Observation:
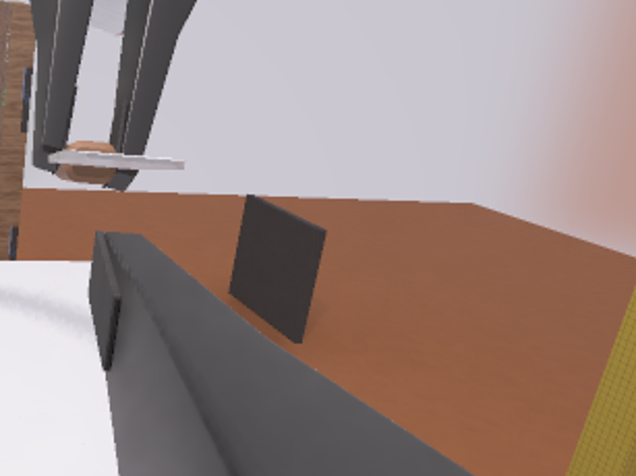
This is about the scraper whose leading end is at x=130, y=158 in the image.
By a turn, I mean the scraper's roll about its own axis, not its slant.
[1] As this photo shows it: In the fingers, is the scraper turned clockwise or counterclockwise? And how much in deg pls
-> counterclockwise, 10°

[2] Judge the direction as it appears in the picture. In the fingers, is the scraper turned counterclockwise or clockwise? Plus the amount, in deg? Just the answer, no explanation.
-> counterclockwise, 10°

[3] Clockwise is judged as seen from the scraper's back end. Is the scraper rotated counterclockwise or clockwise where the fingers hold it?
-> clockwise

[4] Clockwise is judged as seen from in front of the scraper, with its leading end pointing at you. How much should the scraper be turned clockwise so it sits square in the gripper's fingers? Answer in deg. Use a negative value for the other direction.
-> 10
